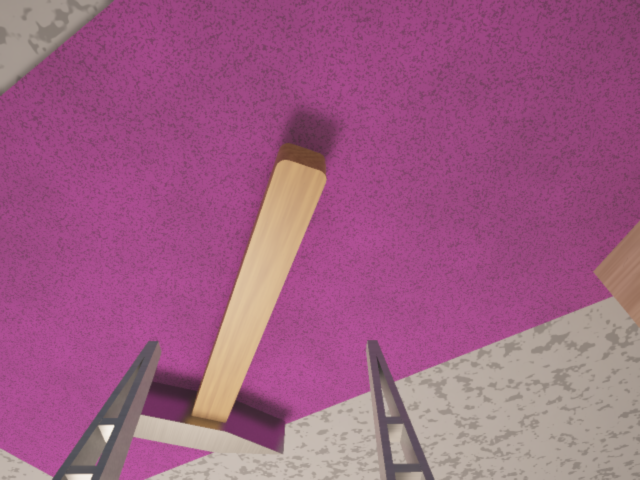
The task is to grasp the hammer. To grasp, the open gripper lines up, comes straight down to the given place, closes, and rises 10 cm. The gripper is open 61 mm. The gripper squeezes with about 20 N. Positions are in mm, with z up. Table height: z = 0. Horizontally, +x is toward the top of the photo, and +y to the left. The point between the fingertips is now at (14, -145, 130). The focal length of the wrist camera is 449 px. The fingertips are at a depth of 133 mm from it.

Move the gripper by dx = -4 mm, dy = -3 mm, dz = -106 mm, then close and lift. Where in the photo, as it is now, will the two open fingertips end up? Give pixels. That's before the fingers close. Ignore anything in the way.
(229, 189) and (352, 189)

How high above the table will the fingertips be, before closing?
24 mm

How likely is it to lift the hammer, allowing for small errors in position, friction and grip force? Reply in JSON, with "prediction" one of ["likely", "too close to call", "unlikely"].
{"prediction": "unlikely"}
